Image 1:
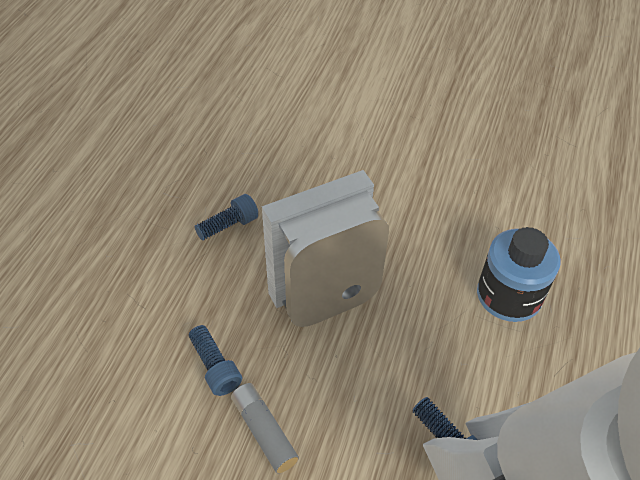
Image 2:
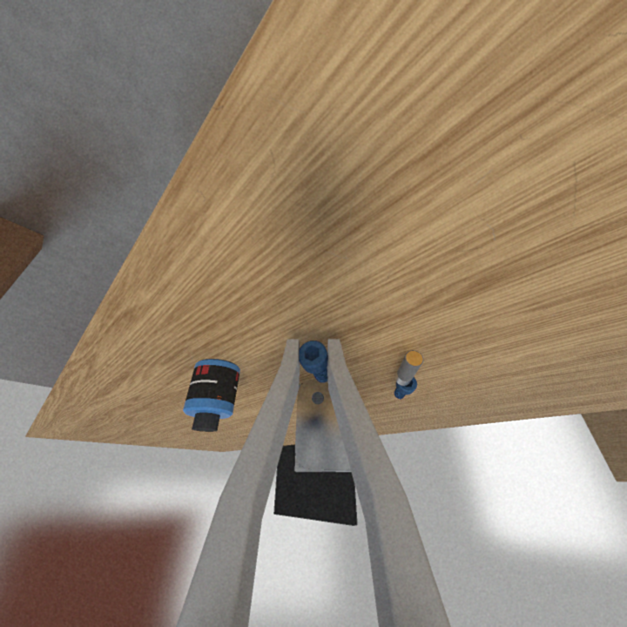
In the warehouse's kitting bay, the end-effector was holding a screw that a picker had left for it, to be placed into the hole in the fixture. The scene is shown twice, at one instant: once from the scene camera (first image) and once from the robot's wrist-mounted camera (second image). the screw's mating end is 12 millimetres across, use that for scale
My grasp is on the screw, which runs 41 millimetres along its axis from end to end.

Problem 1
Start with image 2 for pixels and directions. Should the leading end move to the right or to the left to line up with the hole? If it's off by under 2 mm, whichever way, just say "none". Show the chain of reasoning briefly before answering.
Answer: Leading end at (322, 375), hole at (317, 398)
Gap along the axis ≈ 81.5 mm
Pushed straight in, it lands at (320, 402)
Its miss has a component of 2.6 px to the right
Scale that way ≈ 0.98 px/mm
Offset = 2.6 / 0.98 = 2.7 mm
Final answer: Left

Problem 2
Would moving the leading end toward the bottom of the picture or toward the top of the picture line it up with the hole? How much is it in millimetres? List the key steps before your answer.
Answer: Leading end at (322, 375), hole at (317, 398)
Gap along the axis ≈ 81.5 mm
Pushed straight in, it lands at (320, 402)
Its miss has a component of 4.5 px toward the bottom of the picture
Scale that way ≈ 1.01 px/mm
Offset = 4.5 / 1.01 = 4.5 mm
Final answer: Up, 4.5 mm

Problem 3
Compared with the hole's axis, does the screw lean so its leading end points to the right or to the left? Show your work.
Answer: Leading end at (322, 375)
30 mm back along its center line: (315, 360)
If it were straight, that would be at (324, 359)
The difference has a component of 9.2 px to the left
At about 1.54 px/mm, that's 9.2 / 1.54 = 6.0 mm
Its tail end leans asin(6.0 / 30) = 12° that way, so its leading end points to the right
Final answer: Right
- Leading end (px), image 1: (420, 404)
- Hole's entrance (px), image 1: (351, 291)
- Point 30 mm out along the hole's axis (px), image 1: (376, 331)
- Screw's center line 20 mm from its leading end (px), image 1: (446, 432)
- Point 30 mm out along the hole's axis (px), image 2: (318, 389)
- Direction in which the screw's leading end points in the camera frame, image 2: [0.20, 0.53, 0.82]
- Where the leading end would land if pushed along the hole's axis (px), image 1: (347, 289)

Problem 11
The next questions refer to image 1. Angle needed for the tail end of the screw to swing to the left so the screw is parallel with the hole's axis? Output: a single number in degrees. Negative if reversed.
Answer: 11

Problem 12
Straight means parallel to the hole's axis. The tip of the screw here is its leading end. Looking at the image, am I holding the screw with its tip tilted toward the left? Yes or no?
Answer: Yes
